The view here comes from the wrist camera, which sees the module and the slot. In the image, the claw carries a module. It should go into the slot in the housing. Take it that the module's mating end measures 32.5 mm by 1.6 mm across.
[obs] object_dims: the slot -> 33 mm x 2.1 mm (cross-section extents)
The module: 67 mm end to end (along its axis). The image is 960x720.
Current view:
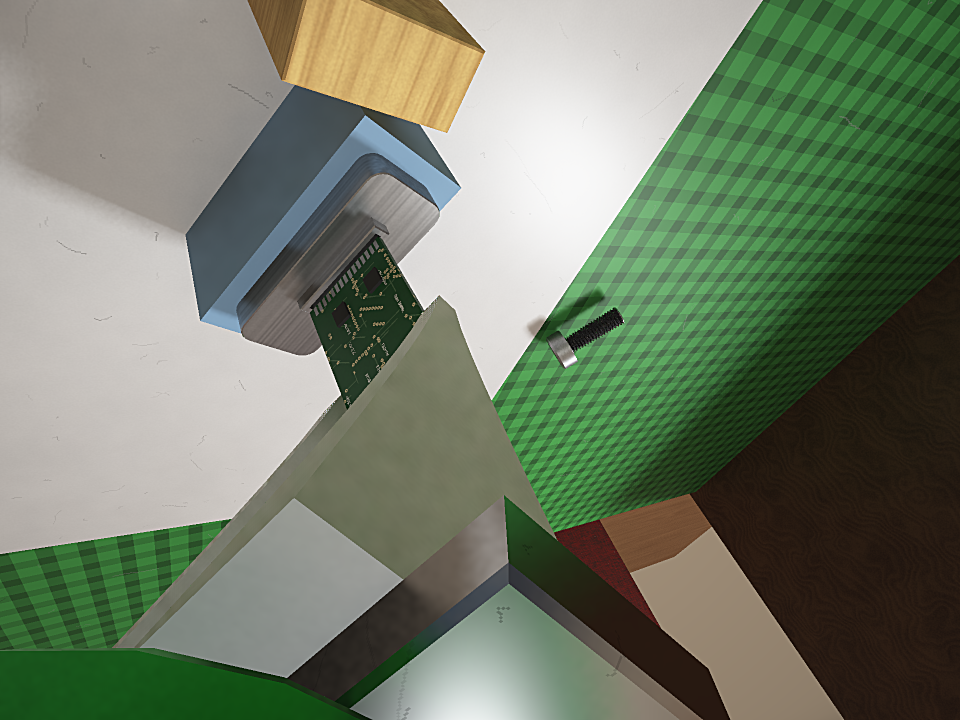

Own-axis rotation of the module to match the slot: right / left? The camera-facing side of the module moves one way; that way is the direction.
left
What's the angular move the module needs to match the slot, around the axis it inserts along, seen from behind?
4 degrees counterclockwise
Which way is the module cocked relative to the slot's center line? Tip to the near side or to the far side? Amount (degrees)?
5° to the far side
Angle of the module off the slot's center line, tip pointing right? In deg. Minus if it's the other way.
-3
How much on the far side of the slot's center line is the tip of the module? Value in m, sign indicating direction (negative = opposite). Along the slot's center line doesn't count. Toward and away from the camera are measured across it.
-0.0002
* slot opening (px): [344, 273]
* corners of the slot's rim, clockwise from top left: [375, 233], [381, 236], [314, 310], [309, 308]
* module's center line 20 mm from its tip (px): [364, 317]
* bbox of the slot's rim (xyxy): [309, 233, 381, 310]
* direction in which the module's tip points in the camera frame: [-0.42, -0.66, 0.62]
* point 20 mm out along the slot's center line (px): [362, 319]
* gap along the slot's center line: 0.0016 m
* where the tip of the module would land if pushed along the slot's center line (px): [343, 272]
